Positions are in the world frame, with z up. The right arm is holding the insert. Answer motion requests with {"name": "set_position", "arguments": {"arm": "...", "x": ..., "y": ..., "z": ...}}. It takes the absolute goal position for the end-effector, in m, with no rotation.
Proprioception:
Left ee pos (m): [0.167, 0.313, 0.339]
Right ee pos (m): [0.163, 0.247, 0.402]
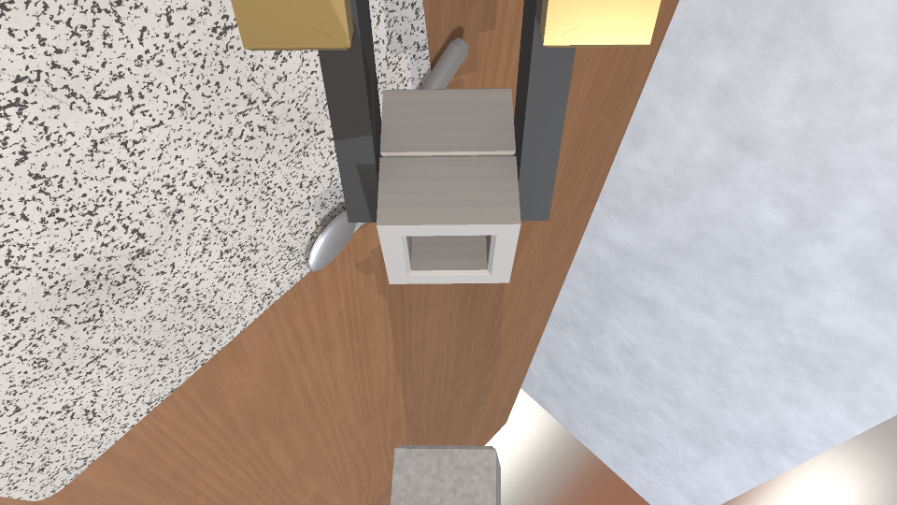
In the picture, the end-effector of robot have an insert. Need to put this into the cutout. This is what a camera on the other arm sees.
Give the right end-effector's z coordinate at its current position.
0.402 m
